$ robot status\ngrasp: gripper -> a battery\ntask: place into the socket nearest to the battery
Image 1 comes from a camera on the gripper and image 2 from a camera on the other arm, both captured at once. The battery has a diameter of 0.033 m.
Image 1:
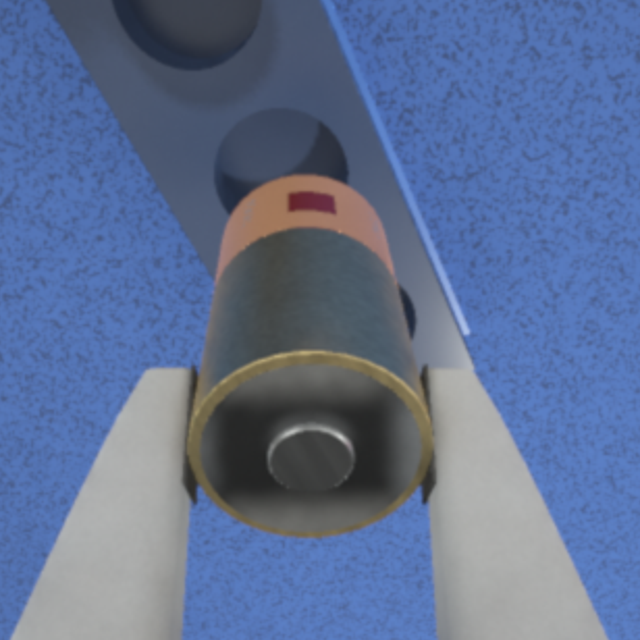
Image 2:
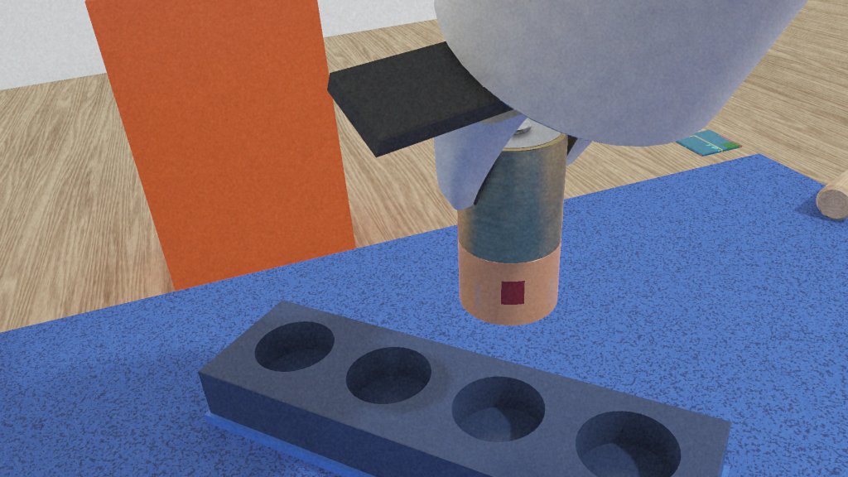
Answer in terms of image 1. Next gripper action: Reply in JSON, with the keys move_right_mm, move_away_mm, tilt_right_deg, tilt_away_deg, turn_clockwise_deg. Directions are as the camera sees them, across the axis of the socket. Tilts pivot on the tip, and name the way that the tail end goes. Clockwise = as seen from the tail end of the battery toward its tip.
{"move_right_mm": -6.1, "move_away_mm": -0.1, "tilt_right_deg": -1, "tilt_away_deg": -2, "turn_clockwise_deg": 0}
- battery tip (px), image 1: (304, 253)
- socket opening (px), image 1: (281, 177)
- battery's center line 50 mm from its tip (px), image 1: (309, 405)
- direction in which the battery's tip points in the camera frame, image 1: [-0.02, -0.57, 0.82]
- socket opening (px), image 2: (498, 407)
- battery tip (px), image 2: (507, 296)
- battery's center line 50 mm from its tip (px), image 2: (510, 161)
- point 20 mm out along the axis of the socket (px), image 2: (496, 365)
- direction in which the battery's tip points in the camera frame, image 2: [0.04, 0.86, 0.51]
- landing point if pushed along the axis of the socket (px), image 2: (511, 400)
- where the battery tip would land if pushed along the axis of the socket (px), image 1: (305, 179)
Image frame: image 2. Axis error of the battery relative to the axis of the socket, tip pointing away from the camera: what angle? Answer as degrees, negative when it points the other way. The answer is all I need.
+1
